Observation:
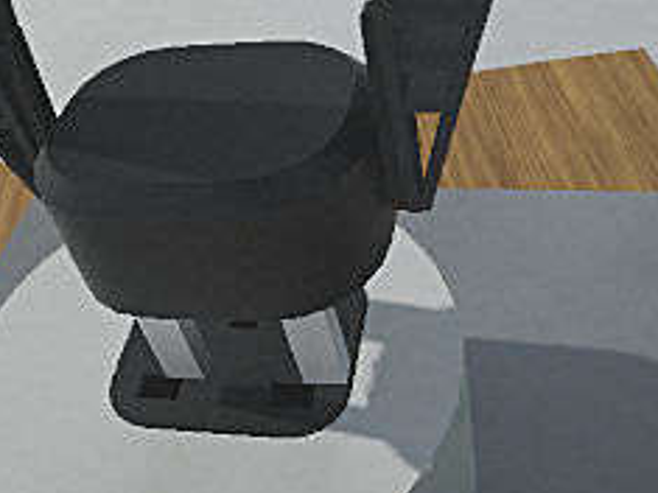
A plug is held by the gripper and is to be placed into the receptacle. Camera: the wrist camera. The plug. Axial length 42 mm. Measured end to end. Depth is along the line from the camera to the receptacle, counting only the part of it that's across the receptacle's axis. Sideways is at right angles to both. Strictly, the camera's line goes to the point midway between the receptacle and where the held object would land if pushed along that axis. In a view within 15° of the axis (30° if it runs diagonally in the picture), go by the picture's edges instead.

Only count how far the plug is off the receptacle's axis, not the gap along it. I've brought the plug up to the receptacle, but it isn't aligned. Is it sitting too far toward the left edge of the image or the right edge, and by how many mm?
The right edge, 5.9 mm
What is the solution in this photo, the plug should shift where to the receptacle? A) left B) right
A
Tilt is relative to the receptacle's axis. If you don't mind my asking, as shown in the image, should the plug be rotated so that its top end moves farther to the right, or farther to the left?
Its top end should move 2° farther to the right.
